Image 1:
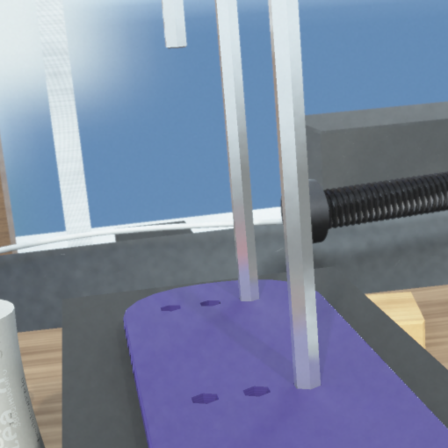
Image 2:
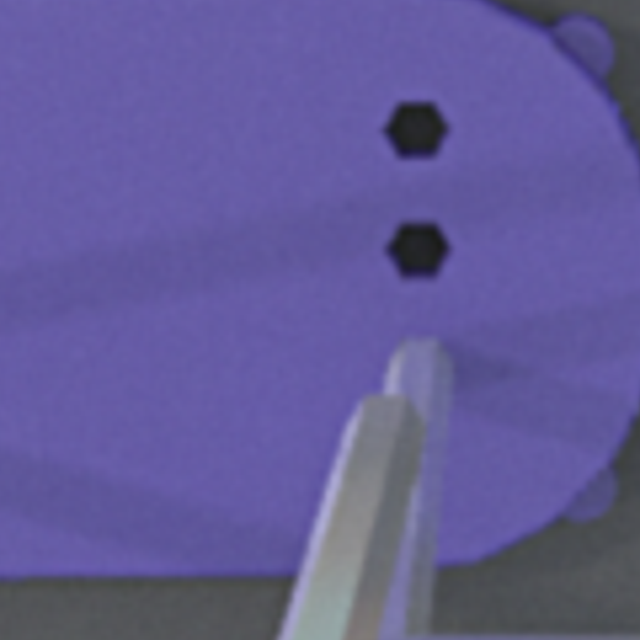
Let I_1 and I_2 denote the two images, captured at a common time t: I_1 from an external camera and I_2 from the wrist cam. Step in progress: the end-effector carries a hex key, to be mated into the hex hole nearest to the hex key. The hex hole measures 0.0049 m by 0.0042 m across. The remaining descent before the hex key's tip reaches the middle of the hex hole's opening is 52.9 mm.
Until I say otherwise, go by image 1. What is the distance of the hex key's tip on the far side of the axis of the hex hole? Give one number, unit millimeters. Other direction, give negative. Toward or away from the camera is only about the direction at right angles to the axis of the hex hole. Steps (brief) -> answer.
Image 1: tip at (176, 47), hex hole at (210, 303)
Image 2: tip at (387, 426), hex hole at (418, 250)
Let g be the gap along the axis, d the offset away from image 1's camera, and s the offset to the right in image 1
s ≈ -2.1 mm
In image 1 it looks 50.7 mm out along the axis: 0.96 g + 0.28 d = 50.7
In image 2 it looks -0.3 mm across the axis (right is positive): 1.0 d + 0.05 s = -0.3
Solving: g = 52.9 mm, d = -0.2 mm
Final answer: -0.2
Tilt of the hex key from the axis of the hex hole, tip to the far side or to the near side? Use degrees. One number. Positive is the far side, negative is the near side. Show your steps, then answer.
If it were straight, the hex key would be seen about 88° from end-on
It's seen about 86° from end-on
Its rear end leans 88 - 86 = 2° to the near side, so its tip points to the far side
Final answer: 2
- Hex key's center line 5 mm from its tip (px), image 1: (174, 21)
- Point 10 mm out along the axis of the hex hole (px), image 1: (206, 257)
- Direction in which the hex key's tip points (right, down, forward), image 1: [0.06, 0.94, 0.33]
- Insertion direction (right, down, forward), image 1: [0.07, 0.95, 0.30]
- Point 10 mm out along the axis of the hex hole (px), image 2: (414, 283)
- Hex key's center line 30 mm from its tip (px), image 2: (340, 599)
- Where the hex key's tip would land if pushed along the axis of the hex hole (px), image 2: (418, 221)
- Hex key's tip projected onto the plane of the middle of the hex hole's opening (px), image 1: (200, 304)
